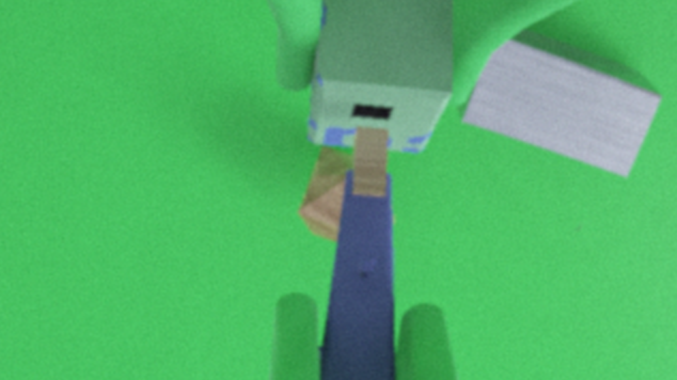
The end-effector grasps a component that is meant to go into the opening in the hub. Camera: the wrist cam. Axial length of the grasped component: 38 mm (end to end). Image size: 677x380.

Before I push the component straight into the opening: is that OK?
Yes. It's lined up and straight, so push it straight in.
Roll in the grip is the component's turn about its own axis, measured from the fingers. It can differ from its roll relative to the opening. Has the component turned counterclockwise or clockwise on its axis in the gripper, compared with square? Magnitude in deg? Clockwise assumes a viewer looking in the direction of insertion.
Can't tell exactly from this view: somewhere between 25.0° clockwise and 7.0° counterclockwise. I'd look again from closer, or from another side.
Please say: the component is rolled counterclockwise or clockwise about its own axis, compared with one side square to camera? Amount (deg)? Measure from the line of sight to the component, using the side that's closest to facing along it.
Hard to tell from this view: somewhere between 18.0° clockwise and 14.0° counterclockwise. I'd look again from closer, or from another side.
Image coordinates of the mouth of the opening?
(371, 112)
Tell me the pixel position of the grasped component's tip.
(370, 132)
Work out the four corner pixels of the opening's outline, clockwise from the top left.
(355, 104), (391, 107), (387, 119), (352, 116)
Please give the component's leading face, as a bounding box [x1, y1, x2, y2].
[353, 125, 388, 139]
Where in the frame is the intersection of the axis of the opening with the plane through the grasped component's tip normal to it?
(370, 132)
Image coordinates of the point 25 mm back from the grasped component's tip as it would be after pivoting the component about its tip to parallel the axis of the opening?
(359, 341)
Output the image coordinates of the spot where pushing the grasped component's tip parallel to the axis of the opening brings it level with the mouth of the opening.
(371, 112)
